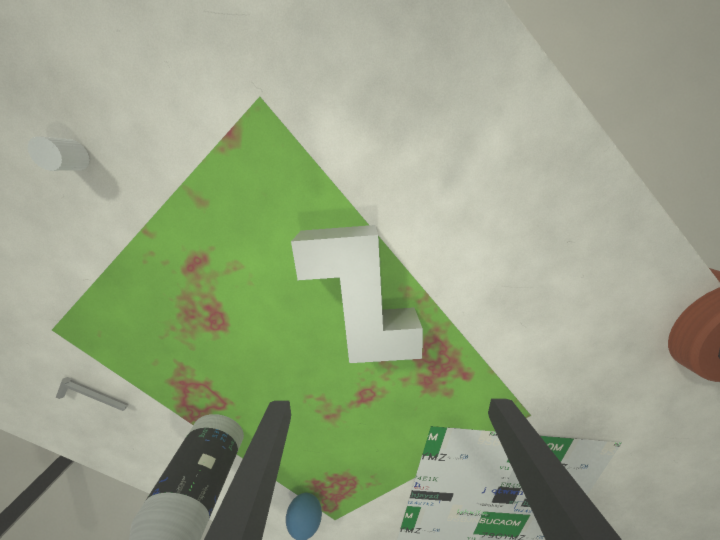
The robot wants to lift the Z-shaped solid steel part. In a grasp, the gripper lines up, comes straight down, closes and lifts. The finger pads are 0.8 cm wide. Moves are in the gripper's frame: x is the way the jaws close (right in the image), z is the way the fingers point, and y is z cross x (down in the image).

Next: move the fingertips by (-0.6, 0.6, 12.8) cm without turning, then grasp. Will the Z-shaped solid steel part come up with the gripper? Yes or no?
Yes

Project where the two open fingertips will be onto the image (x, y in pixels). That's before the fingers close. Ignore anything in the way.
(321, 279) and (408, 279)

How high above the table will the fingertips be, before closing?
0.6 cm

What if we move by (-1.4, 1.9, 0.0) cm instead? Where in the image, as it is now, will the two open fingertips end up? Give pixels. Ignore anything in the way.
(257, 446) and (442, 444)

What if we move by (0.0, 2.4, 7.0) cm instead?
(320, 342) and (432, 341)

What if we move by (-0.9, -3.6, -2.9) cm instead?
(193, 395) and (540, 392)

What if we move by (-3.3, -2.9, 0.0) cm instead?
(175, 337) and (399, 335)

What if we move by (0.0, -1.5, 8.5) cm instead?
(320, 275) and (431, 274)

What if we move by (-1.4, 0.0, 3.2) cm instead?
(275, 349) and (426, 347)

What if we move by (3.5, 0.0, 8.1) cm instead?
(377, 299) and (487, 298)

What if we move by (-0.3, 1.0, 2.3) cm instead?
(299, 380) and (456, 378)
